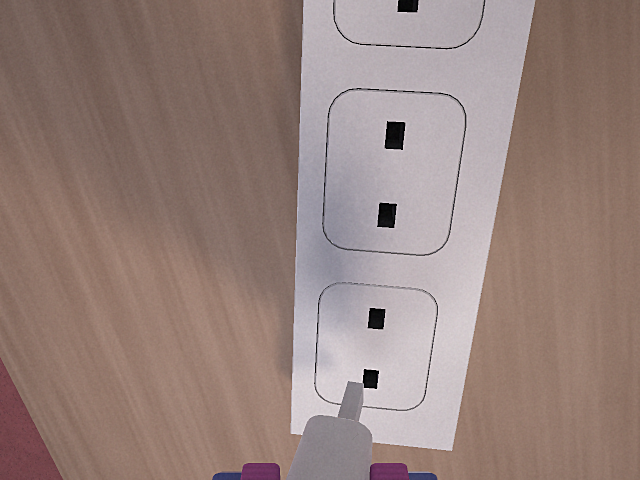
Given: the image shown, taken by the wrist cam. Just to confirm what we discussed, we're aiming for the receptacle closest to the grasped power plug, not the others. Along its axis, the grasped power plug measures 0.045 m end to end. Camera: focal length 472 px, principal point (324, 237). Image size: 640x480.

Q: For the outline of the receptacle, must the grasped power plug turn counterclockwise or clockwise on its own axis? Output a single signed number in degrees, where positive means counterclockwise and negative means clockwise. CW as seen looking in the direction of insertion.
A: -3
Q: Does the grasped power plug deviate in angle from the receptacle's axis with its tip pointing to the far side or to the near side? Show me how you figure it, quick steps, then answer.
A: Tip at (355, 422)
10 mm back along its center line: (347, 453)
If it were straight, that would be at (354, 452)
The difference has a component of 2.5 px to the far side
At about 3.2 px/mm, that's 2.5 / 3.2 = 0.8 mm
Its tail end leans asin(0.8 / 10) = 5° that way, so its tip points to the near side
=> Near side
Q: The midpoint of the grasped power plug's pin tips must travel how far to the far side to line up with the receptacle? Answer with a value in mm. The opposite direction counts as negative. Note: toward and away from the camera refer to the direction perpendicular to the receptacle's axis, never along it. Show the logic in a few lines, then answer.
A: Tip at (355, 422), receptacle at (373, 349)
Gap along the axis ≈ 26.8 mm
Pushed straight in, it lands at (357, 362)
Its miss has a component of 13.2 px to the far side
Scale that way ≈ 2.72 px/mm
Offset = 13.2 / 2.72 = 4.9 mm
=> -4.9
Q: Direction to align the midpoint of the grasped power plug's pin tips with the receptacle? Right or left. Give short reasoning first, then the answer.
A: Tip at (355, 422), receptacle at (373, 349)
Gap along the axis ≈ 26.8 mm
Pushed straight in, it lands at (357, 362)
Its miss has a component of 15.3 px left
Scale that way ≈ 3.21 px/mm
Offset = 15.3 / 3.21 = 4.8 mm
=> Right
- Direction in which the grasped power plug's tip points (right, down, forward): [0.24, -0.41, 0.88]
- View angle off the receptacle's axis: 34°
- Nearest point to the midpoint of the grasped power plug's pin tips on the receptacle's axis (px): (374, 408)
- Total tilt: 10°
